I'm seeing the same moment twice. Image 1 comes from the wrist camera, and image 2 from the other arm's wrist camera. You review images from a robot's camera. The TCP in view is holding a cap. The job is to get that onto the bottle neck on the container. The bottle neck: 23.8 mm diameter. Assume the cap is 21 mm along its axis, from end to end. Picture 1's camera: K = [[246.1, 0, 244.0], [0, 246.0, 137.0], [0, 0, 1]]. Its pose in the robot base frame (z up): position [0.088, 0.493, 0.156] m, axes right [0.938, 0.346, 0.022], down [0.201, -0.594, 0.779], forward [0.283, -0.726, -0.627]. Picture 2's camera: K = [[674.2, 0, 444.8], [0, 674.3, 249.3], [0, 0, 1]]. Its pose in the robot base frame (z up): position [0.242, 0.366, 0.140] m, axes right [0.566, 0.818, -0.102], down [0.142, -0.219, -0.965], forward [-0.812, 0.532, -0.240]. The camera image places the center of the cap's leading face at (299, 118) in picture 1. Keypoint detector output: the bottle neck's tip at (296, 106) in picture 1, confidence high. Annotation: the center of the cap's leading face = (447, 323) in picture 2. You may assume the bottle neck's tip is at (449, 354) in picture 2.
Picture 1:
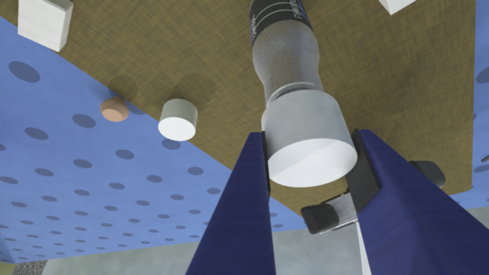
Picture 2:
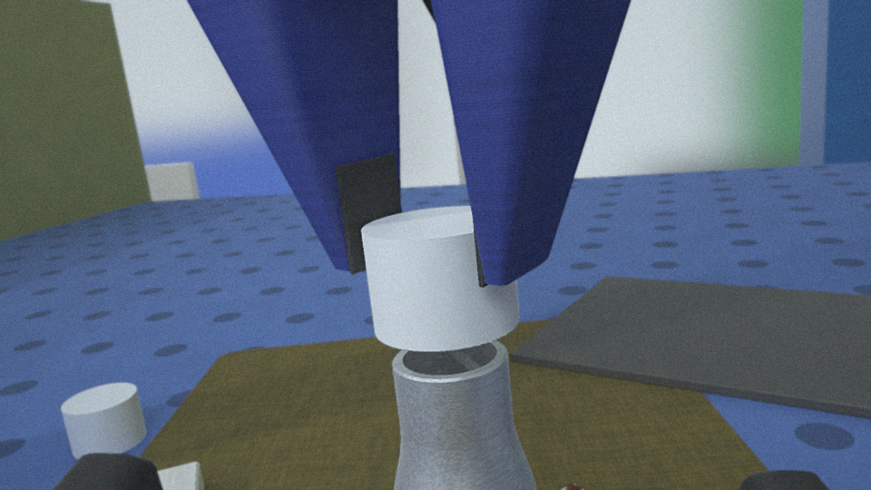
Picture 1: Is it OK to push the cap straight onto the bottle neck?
Yes. It's lined up and straight, so slide it straight on.
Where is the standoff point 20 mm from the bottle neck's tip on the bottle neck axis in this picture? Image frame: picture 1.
(305, 146)
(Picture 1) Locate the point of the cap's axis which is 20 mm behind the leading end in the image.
(309, 162)
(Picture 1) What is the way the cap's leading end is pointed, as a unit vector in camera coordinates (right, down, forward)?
[-0.02, -0.78, 0.63]
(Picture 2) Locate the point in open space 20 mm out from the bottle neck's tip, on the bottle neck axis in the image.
(439, 261)
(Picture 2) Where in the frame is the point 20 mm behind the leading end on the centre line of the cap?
(437, 227)
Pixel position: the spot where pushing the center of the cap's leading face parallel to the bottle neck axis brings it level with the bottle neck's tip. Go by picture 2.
(450, 355)
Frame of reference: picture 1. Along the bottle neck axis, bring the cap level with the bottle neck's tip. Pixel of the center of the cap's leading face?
(296, 106)
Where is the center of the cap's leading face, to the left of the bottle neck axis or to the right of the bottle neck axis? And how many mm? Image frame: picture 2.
right, 0.2 mm
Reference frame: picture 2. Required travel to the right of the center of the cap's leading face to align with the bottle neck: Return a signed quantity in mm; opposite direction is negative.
-0.2
